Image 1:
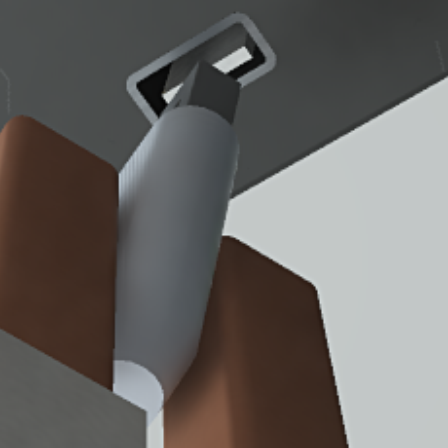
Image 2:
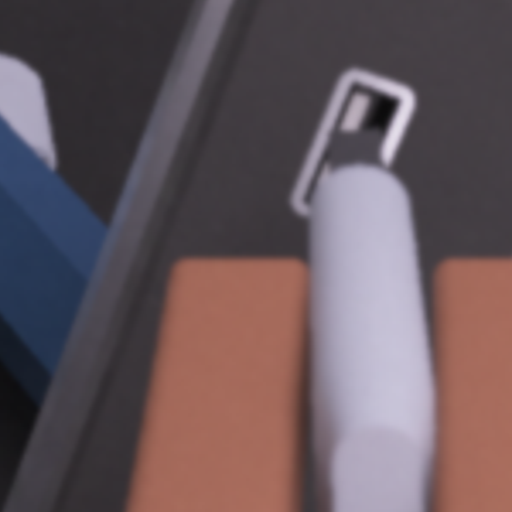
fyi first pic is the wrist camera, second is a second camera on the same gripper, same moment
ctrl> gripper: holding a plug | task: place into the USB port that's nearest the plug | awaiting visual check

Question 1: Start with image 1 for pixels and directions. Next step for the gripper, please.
Turn the plug 23° clockwise, as seen from its tail end. Then guide it straight in.
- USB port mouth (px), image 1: (200, 72)
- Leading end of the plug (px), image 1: (186, 120)
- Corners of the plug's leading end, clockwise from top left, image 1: (201, 56), (243, 83), (172, 181), (131, 156)
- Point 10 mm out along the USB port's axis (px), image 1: (188, 115)
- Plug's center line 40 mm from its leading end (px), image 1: (124, 343)
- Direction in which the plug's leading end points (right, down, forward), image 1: [0.13, -0.47, 0.87]
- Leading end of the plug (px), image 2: (355, 196)
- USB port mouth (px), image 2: (352, 151)
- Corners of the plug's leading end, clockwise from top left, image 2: (326, 129), (381, 127), (384, 261), (330, 263)
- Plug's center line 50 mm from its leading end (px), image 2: (377, 496)
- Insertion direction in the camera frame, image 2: [-0.06, -0.45, 0.89]
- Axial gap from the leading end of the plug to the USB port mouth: 10.9 mm
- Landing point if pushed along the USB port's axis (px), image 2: (352, 149)
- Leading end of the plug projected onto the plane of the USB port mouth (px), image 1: (199, 73)
